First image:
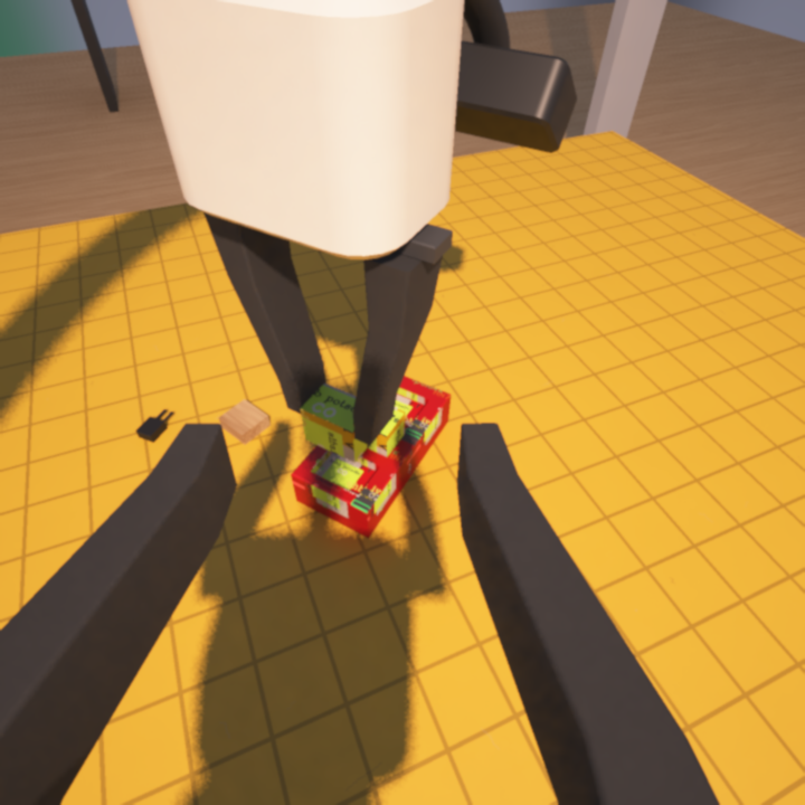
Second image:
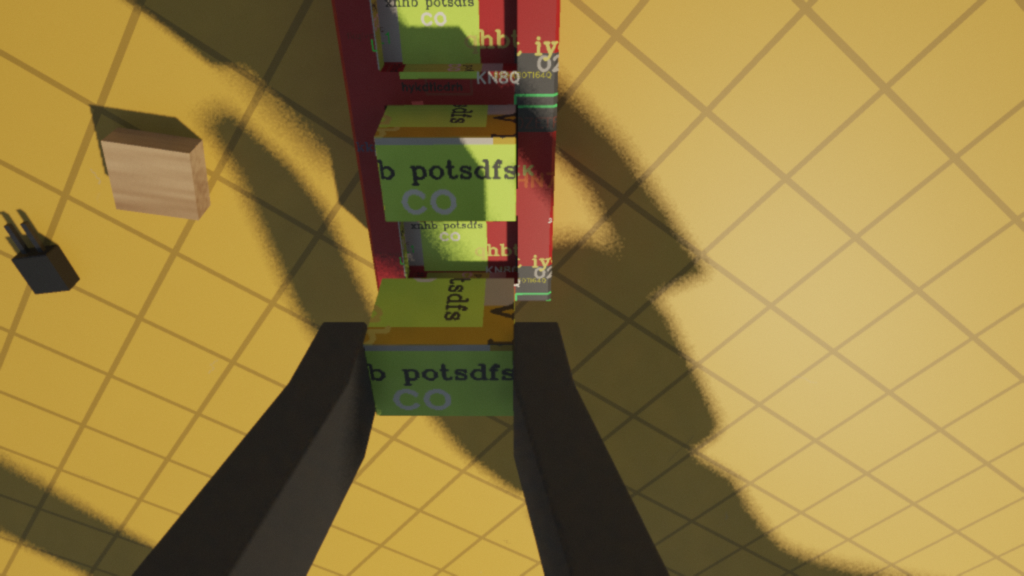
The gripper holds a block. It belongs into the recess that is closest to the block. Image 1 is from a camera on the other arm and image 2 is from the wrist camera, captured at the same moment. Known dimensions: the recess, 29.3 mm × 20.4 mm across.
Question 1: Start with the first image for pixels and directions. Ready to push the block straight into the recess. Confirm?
Yes. It's lined up and straight, so guide it straight in.

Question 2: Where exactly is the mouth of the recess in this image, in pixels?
(345, 469)

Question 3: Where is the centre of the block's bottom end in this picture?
(341, 437)

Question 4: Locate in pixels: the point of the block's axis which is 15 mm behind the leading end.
(339, 416)

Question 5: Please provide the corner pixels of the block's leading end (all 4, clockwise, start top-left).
(328, 413), (376, 435), (355, 463), (305, 439)

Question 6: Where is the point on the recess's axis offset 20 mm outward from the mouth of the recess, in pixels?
(343, 444)

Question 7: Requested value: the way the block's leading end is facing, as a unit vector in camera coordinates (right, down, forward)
[-0.01, 0.69, 0.72]

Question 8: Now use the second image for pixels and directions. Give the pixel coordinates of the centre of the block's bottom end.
(451, 313)

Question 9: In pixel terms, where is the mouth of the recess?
(460, 251)

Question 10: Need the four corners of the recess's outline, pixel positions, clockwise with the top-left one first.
(398, 216), (518, 215), (518, 283), (406, 284)

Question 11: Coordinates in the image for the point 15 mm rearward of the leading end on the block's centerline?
(444, 359)

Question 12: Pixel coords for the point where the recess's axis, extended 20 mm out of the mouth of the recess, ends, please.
(454, 298)

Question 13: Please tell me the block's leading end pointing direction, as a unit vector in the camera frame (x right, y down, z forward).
[0.01, -0.60, 0.80]

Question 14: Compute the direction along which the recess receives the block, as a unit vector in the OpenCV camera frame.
[0.00, -0.60, 0.80]

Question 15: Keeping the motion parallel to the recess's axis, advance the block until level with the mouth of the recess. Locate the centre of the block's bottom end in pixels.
(459, 252)

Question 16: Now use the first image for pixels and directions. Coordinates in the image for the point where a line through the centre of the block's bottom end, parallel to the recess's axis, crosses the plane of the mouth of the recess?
(344, 469)

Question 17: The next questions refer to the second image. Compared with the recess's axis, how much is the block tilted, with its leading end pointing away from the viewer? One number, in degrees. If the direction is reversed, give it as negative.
-0.2
